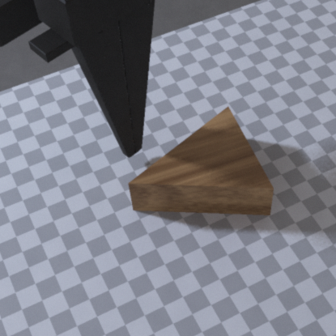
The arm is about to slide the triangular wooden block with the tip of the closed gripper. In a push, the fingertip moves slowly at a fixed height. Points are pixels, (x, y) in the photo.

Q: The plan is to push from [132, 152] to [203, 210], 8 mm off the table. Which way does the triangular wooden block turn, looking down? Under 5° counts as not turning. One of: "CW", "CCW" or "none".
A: CCW

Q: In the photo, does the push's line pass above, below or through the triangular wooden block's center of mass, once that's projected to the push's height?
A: Below it

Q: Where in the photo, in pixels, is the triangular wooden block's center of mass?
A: [210, 171]

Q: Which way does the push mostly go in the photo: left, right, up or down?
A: right
